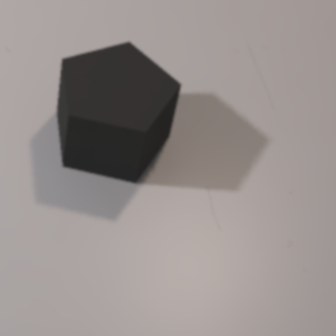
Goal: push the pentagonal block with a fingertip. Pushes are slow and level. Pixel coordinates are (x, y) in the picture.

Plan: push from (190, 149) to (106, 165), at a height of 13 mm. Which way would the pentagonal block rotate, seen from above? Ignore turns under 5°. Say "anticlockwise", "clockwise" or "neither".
clockwise
